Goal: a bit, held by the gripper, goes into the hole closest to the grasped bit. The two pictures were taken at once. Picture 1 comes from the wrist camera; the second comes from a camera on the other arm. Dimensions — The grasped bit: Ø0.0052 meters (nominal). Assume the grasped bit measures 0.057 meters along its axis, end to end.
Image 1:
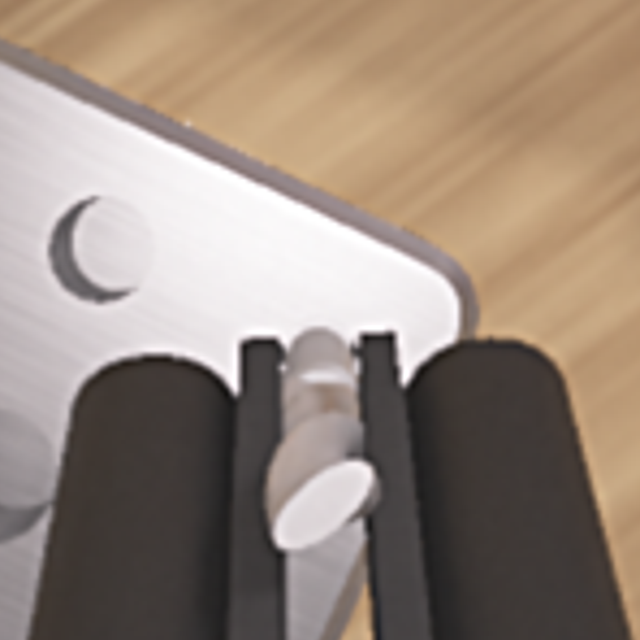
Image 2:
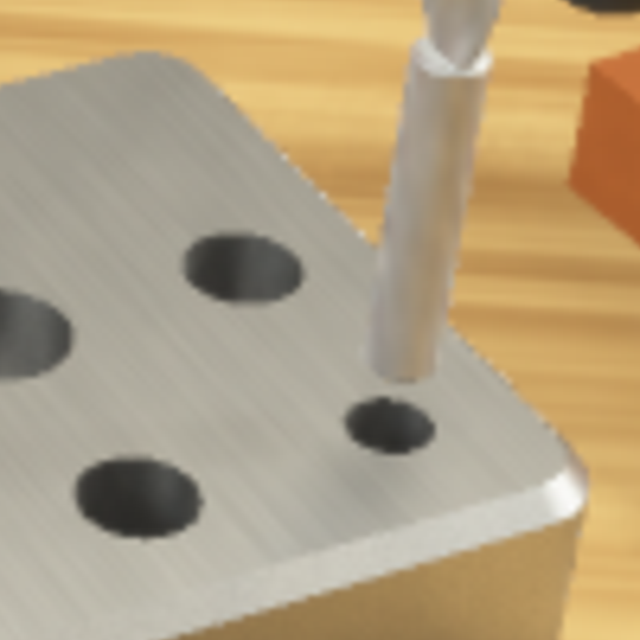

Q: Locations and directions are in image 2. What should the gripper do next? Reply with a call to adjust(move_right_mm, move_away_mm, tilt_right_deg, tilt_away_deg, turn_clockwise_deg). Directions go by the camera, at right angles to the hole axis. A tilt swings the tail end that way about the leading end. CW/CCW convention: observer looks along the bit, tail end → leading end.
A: adjust(0.0, -0.1, 0, 0, 0)
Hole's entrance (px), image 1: (318, 353)
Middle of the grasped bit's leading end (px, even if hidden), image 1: (318, 359)
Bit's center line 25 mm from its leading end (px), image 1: (319, 404)
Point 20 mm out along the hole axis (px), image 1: (319, 386)
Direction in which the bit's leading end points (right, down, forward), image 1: [-0.05, 0.13, 0.99]
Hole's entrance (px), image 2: (389, 425)
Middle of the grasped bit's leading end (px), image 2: (399, 364)
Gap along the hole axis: 5.2 mm
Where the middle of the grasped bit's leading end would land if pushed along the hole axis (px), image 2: (389, 425)
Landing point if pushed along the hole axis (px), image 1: (318, 351)
